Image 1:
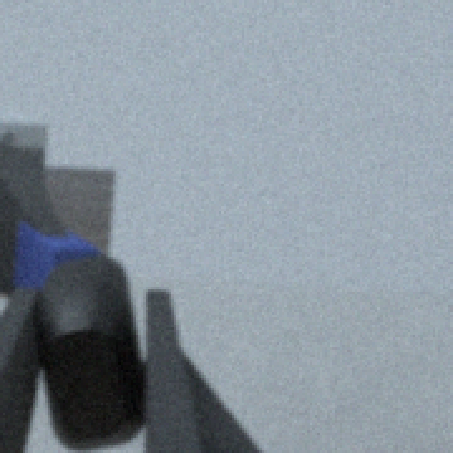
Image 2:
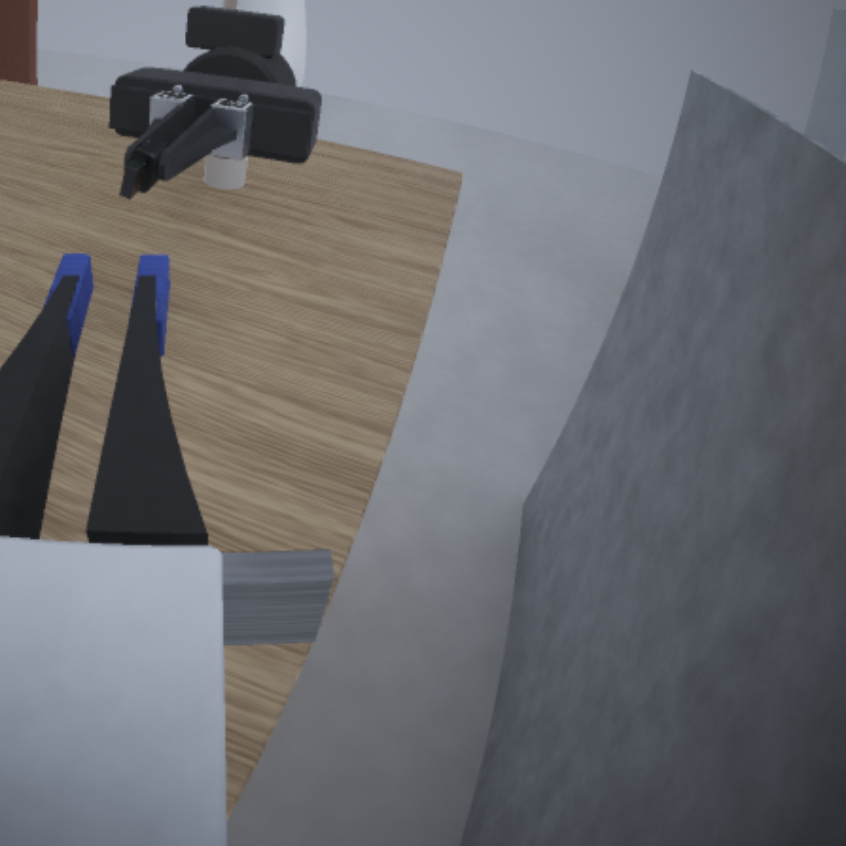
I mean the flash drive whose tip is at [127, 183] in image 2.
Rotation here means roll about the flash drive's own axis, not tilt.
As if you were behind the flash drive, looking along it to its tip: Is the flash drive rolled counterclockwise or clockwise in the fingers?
counterclockwise

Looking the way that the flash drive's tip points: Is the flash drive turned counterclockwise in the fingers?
yes

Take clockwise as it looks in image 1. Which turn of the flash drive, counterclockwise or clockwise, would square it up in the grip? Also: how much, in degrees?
clockwise, 12°
